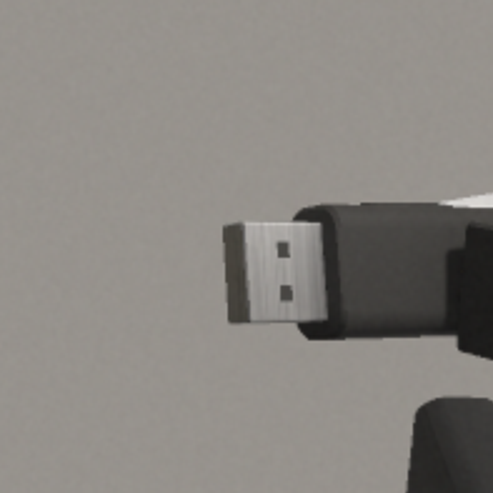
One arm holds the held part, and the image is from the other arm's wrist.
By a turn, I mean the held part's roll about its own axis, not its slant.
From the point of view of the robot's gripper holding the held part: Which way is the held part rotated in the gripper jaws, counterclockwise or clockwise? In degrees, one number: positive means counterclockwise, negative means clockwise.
-14
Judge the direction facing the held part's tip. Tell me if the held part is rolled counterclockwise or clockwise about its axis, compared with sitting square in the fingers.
counterclockwise
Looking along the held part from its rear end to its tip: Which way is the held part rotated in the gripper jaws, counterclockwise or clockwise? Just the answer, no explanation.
clockwise
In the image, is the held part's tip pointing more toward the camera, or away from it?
toward
